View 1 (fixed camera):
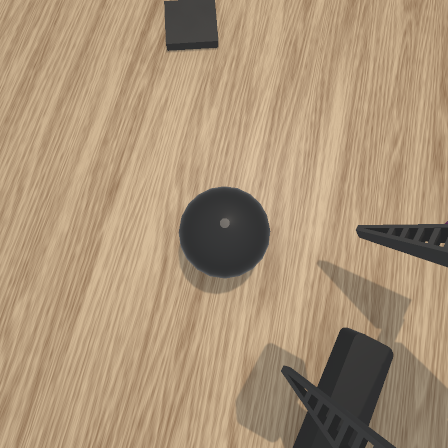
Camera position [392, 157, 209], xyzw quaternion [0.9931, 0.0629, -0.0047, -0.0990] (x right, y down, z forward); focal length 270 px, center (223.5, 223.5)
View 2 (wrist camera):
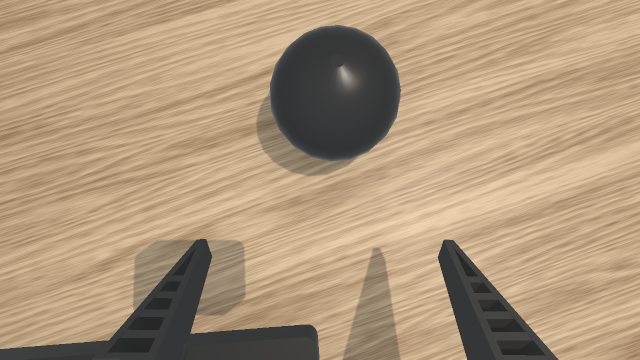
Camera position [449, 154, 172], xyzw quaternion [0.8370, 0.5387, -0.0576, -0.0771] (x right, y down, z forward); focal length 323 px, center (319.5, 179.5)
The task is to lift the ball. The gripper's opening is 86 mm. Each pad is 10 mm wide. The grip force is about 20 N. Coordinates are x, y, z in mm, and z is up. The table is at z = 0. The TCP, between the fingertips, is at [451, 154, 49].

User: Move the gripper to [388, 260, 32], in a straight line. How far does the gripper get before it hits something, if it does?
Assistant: About 58 mm

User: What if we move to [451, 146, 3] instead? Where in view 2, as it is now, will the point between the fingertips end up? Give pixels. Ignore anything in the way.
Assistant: [311, 252]

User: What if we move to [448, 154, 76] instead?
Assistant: [320, 240]

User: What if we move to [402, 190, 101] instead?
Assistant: [376, 8]

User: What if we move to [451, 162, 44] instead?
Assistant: [344, 238]
